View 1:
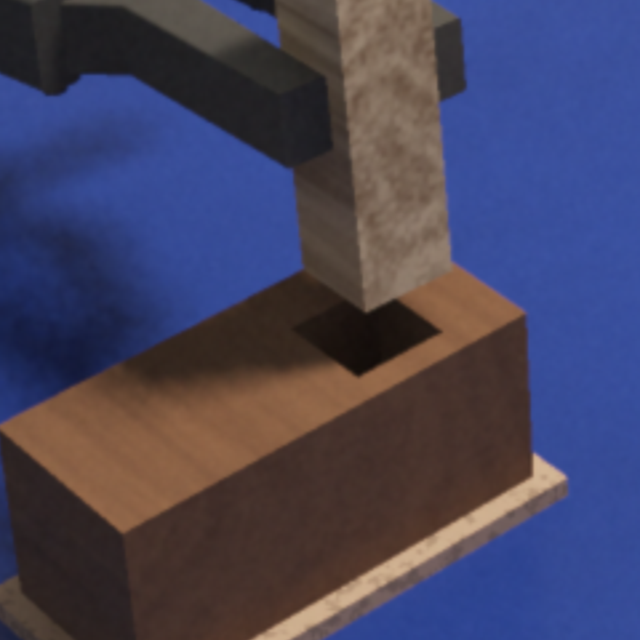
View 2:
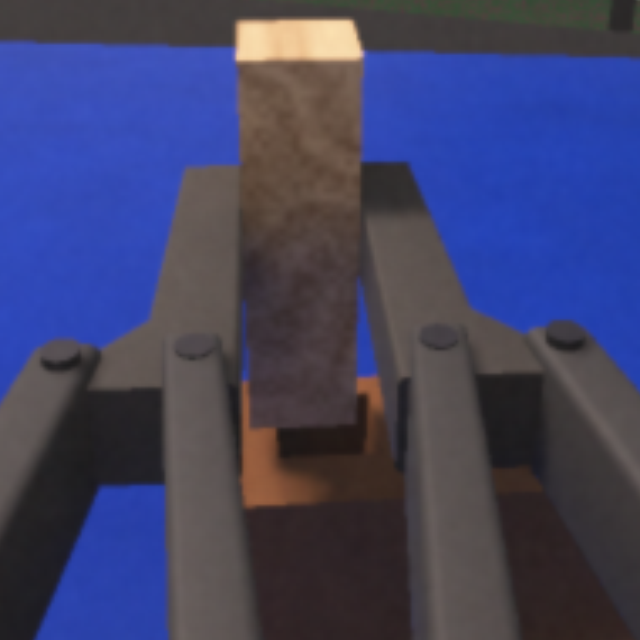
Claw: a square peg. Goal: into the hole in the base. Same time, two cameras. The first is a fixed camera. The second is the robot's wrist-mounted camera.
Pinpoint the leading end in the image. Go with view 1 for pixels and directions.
(377, 269)
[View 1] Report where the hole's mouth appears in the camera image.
(366, 330)
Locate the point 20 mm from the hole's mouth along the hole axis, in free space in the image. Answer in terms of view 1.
(359, 234)
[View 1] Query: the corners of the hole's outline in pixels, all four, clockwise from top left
(290, 328), (375, 283), (443, 331), (357, 378)
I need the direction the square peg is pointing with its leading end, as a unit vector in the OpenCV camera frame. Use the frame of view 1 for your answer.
[0.05, 0.87, 0.48]
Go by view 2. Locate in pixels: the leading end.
(300, 393)
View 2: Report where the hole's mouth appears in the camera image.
(325, 423)
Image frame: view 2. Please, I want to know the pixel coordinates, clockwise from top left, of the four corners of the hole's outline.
(273, 396), (368, 392), (382, 452), (278, 457)
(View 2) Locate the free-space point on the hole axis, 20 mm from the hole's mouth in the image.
(328, 330)
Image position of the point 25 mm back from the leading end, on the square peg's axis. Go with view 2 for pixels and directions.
(299, 273)
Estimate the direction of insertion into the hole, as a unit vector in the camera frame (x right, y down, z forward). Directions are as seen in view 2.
[-0.03, 0.93, 0.37]
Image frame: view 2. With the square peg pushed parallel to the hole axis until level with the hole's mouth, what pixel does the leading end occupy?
(299, 433)
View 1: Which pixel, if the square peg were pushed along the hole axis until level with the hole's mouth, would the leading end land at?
(380, 310)
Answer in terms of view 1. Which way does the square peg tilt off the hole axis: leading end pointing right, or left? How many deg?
Right, 0.9°
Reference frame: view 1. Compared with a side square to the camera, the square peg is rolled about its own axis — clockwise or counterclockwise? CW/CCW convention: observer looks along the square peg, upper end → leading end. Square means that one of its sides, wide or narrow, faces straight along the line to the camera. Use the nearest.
Counterclockwise
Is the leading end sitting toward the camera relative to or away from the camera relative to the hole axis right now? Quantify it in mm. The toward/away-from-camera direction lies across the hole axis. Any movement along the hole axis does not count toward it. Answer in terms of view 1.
Away, 5.1 mm
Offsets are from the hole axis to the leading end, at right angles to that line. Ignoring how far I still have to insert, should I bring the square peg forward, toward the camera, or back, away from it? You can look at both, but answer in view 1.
I should bring it forward.
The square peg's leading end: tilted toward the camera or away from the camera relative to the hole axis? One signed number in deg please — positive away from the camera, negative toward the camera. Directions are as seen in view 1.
-3.6
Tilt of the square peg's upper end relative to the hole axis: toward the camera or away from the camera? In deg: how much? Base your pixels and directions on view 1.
Away, 3.6°
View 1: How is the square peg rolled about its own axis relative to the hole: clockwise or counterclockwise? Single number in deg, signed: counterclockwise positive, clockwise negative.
-1.7
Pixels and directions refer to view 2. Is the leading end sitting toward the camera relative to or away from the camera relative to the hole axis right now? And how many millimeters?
Toward, 3.2 mm
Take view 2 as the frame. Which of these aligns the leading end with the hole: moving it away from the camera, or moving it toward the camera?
Away
